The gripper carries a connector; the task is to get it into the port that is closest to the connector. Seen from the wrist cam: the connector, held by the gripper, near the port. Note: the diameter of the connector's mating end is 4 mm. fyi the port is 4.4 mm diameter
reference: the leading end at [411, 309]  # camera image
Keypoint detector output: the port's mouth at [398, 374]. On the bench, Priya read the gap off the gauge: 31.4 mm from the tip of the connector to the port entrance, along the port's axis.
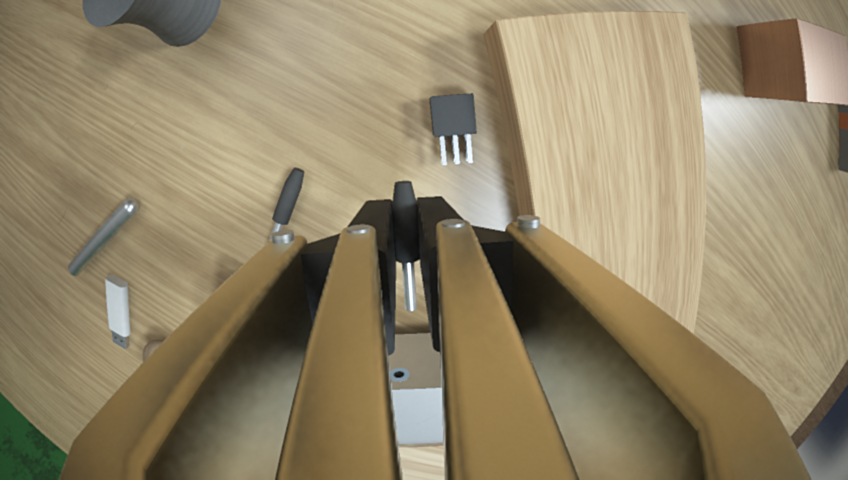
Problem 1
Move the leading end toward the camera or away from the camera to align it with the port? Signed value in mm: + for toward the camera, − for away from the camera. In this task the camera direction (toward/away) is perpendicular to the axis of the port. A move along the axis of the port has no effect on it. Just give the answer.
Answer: -4.3

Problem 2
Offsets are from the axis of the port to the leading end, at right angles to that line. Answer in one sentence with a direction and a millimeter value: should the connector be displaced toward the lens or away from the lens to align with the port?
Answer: It should be displaced 4.3 mm away from the lens.

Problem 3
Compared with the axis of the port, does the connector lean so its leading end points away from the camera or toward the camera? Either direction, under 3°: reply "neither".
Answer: neither
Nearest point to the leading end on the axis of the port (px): [392, 304]
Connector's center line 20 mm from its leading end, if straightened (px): [407, 253]
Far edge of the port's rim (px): [398, 371]
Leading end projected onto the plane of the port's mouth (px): [415, 380]
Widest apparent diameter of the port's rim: 11 px
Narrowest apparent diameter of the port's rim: 7 px
